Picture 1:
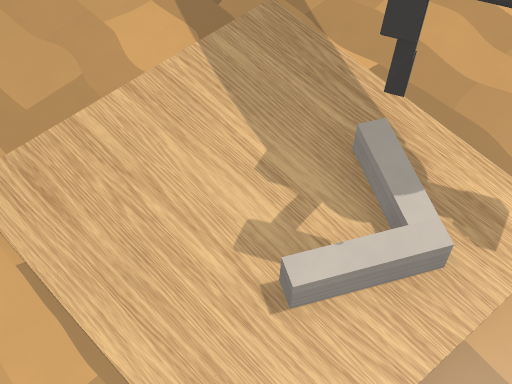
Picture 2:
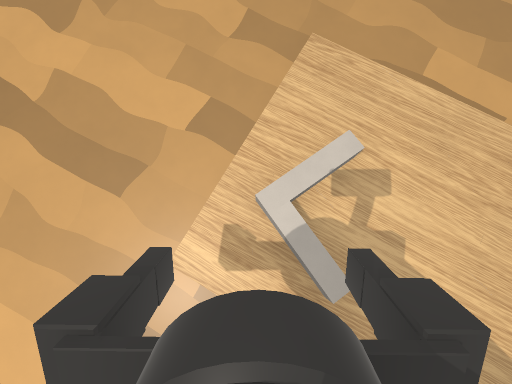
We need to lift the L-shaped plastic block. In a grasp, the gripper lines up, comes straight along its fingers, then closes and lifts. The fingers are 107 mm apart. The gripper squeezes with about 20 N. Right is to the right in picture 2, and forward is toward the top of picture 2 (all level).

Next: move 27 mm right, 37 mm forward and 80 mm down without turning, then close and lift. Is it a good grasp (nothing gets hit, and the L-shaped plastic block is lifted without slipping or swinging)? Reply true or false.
true

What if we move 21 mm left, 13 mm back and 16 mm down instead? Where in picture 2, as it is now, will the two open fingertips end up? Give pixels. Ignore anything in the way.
[149, 282] and [308, 283]

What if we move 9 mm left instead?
[158, 263] and [331, 265]

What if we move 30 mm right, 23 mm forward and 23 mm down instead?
[226, 229] and [374, 230]

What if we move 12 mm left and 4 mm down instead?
[155, 263] and [324, 265]
